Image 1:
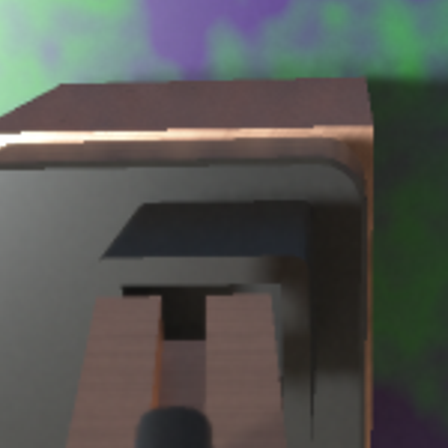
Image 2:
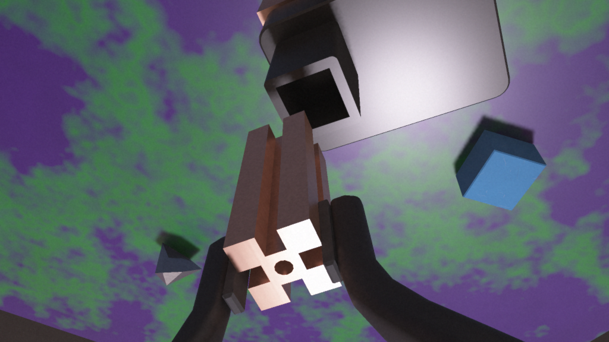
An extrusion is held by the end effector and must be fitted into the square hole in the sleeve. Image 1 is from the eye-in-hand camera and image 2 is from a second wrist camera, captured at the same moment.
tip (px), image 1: (186, 374)
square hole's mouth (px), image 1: (203, 361)
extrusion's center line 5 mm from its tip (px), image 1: (185, 399)
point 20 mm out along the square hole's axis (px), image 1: (182, 427)
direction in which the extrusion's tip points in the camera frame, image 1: [-0.02, -0.48, 0.88]
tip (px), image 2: (287, 146)
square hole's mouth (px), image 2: (313, 102)
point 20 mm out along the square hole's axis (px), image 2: (309, 139)
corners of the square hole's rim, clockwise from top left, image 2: (275, 87), (329, 67), (349, 116), (298, 133)
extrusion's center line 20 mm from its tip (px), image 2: (286, 186)
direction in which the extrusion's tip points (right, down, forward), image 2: [-0.02, -0.48, 0.88]
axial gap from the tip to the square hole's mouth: 21.3 mm
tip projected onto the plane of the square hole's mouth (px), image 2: (294, 106)
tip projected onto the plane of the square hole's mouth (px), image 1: (209, 310)
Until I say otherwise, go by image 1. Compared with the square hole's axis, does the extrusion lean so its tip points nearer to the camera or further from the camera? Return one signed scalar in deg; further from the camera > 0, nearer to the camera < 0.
-5
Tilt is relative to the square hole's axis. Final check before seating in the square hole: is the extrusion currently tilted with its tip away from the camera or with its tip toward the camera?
It is tilted with its tip 5° toward the camera.
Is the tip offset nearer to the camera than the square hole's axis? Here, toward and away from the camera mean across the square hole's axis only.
yes
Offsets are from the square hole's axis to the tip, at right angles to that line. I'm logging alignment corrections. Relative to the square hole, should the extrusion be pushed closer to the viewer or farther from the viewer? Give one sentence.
It should be pushed farther from the viewer.
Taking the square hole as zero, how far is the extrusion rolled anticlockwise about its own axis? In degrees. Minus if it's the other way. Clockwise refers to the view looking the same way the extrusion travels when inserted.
-1
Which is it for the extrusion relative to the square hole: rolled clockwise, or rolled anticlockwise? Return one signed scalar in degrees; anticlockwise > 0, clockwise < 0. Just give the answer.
-1
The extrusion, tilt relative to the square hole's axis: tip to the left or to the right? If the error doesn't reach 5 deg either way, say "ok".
left
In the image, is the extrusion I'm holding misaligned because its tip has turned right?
No
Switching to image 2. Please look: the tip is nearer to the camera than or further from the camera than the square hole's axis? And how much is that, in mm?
2.2 mm further
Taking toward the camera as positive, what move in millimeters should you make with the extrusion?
2.2 mm
